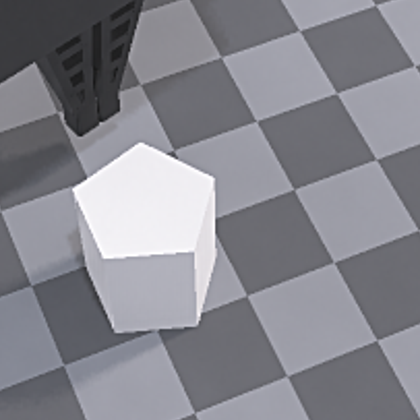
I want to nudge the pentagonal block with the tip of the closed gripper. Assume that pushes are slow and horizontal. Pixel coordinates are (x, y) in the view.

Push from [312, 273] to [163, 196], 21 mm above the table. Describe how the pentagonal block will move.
It slides, and turns counterclockwise by about 50° (seen from above).
